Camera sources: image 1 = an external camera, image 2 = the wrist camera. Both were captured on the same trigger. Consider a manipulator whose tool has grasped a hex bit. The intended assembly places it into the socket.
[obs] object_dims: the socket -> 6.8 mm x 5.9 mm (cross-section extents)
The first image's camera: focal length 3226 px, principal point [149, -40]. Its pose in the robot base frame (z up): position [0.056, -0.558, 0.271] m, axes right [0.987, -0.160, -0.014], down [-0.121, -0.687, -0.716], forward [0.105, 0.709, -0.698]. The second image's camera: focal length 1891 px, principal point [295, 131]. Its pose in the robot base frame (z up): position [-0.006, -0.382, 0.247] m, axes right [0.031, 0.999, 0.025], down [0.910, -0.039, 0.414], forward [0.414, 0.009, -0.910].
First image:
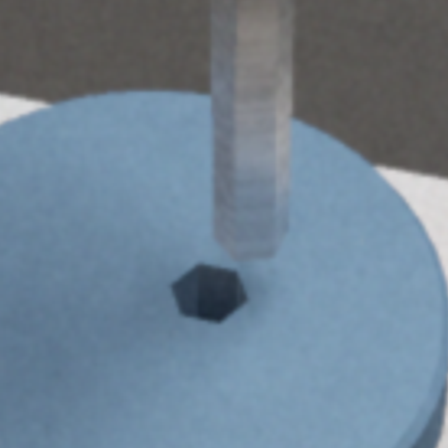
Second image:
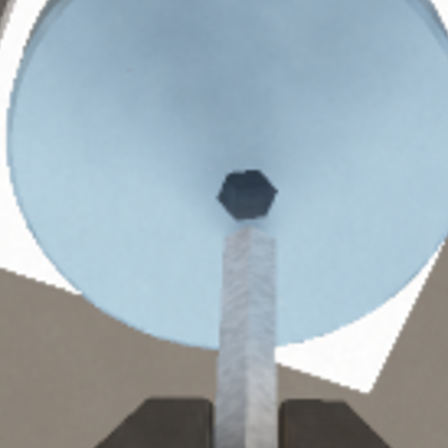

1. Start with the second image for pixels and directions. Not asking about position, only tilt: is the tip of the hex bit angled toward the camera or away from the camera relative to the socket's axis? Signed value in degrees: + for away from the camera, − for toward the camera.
0

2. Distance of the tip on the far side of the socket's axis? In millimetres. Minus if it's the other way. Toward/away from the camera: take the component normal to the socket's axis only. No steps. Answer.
3

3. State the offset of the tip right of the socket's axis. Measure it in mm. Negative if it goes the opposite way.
0

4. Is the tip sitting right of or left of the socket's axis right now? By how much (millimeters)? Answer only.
0 mm

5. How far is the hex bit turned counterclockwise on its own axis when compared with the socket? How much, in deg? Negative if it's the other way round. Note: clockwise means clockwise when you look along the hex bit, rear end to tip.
21

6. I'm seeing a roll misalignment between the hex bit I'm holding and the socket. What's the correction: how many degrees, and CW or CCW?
21° CW
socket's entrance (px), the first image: [209, 293]
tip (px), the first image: [250, 237]
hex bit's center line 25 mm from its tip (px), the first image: [252, 26]
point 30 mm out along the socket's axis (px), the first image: [209, 41]
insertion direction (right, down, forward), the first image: [0.01, 0.72, 0.70]
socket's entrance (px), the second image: [247, 195]
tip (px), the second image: [249, 250]
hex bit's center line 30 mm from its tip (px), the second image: [246, 401]
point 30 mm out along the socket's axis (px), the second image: [247, 335]
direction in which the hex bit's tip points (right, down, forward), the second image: [-0.01, -0.41, 0.91]
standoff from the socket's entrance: 6 mm
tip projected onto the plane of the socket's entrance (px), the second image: [249, 223]
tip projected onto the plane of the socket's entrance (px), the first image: [250, 286]
